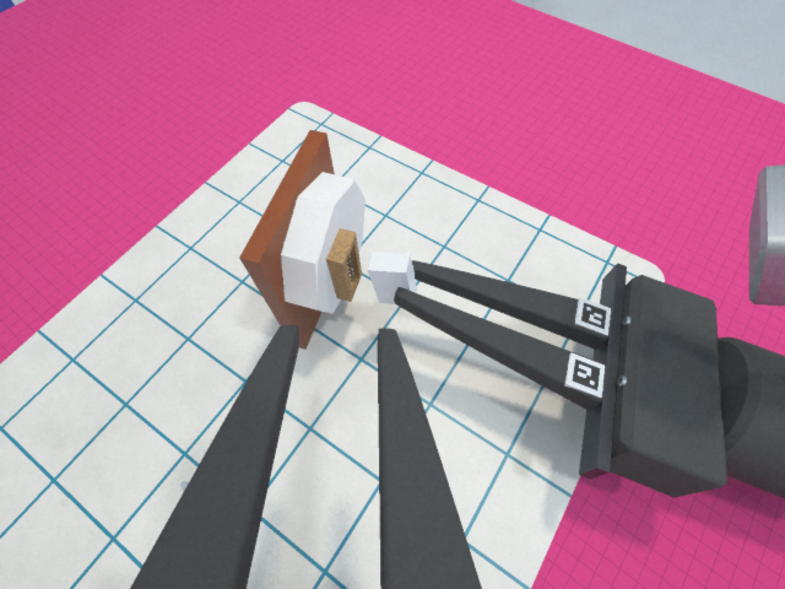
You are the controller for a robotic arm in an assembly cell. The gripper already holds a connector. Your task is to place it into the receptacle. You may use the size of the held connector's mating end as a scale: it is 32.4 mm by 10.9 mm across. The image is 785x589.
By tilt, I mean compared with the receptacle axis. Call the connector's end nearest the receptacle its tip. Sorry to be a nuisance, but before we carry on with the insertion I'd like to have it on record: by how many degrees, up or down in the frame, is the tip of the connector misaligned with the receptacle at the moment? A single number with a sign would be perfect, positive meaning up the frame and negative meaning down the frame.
-9°
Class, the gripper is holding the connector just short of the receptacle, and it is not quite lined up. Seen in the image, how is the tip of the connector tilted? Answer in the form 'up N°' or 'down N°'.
down 9°
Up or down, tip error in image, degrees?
Down 9°
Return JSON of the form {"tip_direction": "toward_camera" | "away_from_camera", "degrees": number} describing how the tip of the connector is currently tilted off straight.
{"tip_direction": "away_from_camera", "degrees": 4}
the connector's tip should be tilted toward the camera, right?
yes
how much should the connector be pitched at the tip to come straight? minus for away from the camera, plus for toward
+4°
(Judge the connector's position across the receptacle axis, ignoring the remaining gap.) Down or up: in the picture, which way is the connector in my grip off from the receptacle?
down
